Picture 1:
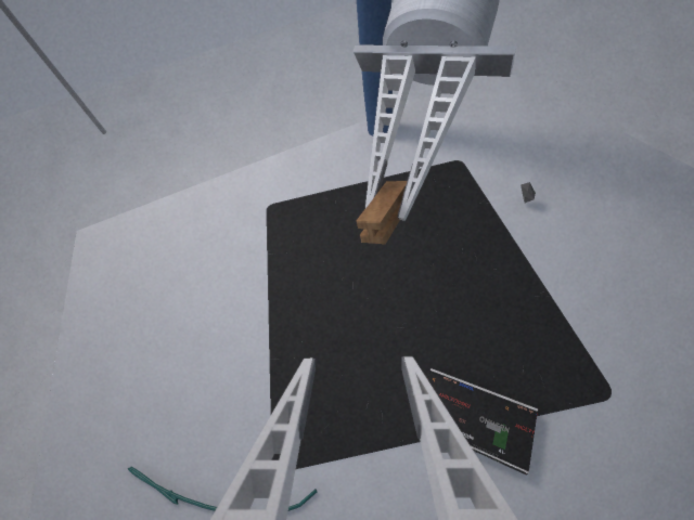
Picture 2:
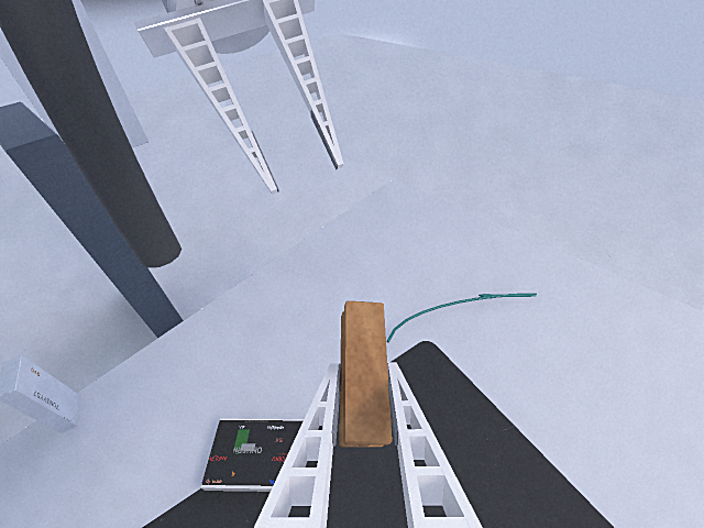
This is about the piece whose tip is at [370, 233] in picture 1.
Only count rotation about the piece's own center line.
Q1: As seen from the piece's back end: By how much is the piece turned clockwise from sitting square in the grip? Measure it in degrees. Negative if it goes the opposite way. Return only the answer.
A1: 10.8
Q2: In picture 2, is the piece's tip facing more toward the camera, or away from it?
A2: Away
